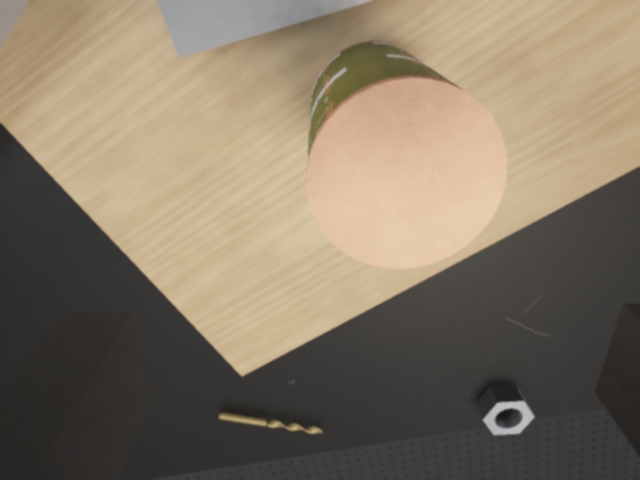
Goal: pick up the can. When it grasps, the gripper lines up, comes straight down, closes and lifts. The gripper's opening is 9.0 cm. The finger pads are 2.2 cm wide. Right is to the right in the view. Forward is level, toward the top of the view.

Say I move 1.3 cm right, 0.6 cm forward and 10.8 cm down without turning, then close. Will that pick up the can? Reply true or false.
true
